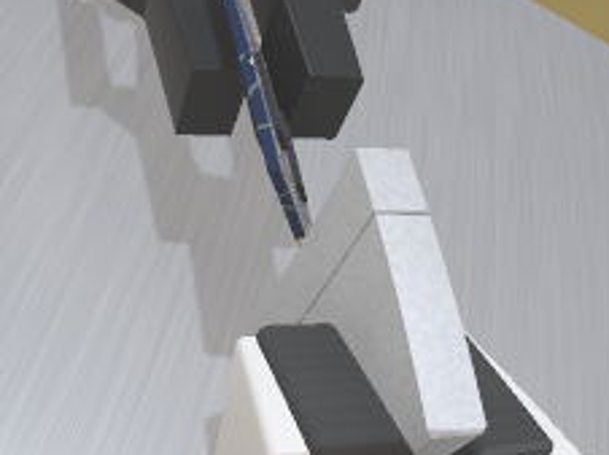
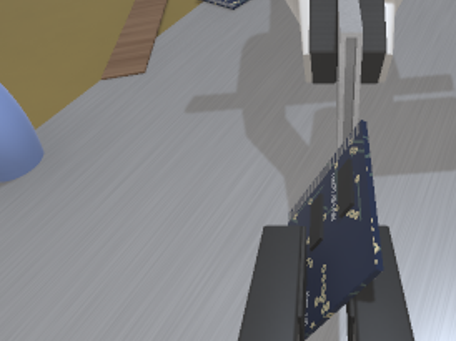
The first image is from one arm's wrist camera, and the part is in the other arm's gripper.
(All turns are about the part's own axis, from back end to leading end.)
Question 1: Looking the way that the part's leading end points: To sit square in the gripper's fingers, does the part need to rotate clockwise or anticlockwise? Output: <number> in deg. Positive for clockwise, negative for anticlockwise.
-29
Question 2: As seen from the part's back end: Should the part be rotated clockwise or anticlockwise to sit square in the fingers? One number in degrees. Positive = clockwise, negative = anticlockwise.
-29
